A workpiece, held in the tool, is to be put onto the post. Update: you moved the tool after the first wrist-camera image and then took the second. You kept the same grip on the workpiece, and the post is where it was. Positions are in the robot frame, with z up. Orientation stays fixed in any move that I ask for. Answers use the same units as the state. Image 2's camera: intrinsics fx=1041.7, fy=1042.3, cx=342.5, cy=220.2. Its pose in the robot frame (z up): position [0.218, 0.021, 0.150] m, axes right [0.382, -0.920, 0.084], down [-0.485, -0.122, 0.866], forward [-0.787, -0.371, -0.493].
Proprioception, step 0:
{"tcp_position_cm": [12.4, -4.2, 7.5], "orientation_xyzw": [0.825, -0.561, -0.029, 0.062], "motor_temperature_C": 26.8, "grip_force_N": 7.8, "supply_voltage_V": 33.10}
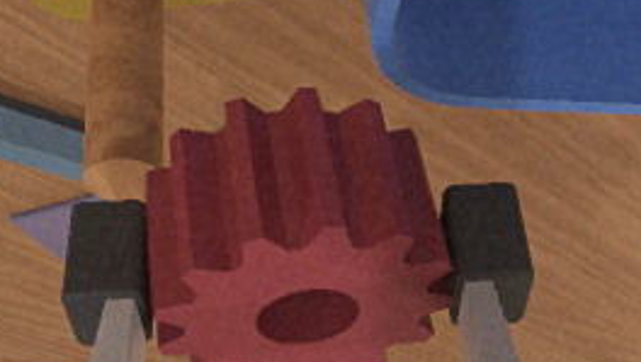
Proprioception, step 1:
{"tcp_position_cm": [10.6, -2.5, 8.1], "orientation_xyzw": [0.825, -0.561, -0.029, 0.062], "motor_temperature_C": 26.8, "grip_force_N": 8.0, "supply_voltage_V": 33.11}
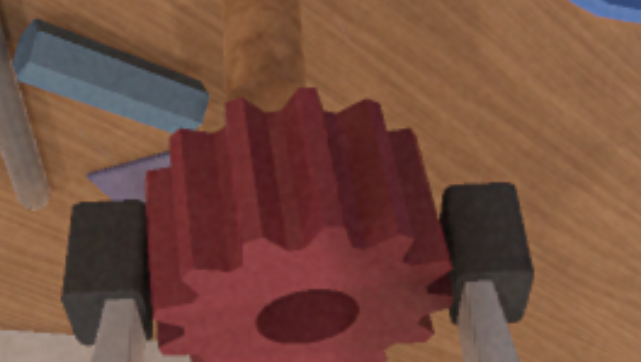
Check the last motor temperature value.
26.8 C
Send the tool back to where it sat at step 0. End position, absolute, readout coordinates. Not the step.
[12.4, -4.2, 7.5]
